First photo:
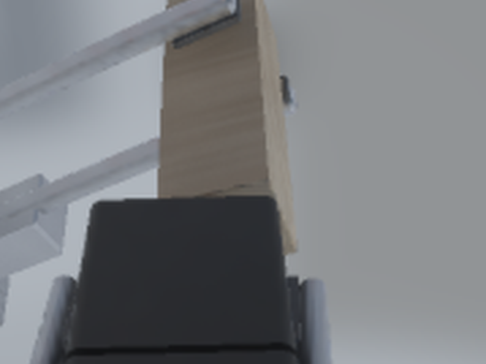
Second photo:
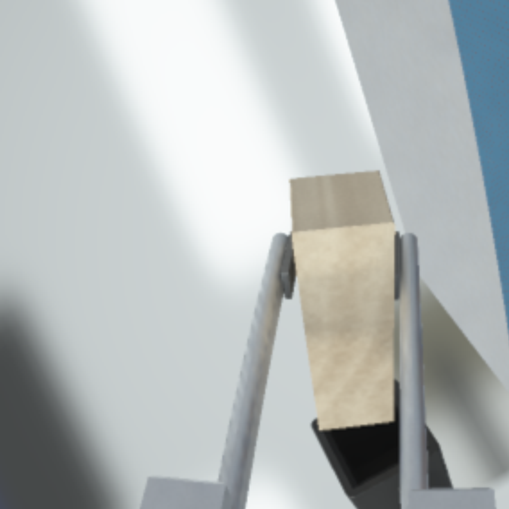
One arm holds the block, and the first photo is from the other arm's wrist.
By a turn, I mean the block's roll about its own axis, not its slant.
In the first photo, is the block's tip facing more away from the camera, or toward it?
toward
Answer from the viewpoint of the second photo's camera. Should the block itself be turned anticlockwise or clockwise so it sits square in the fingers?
clockwise
